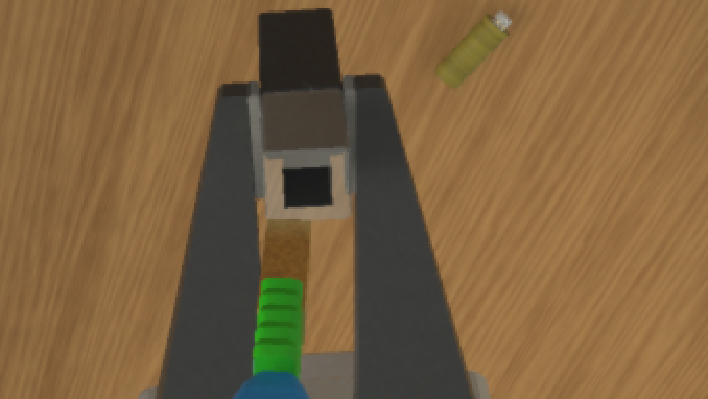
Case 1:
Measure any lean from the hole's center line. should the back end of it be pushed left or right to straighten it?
right
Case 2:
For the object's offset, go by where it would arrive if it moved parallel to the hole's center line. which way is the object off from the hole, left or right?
left
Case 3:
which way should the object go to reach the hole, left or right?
right
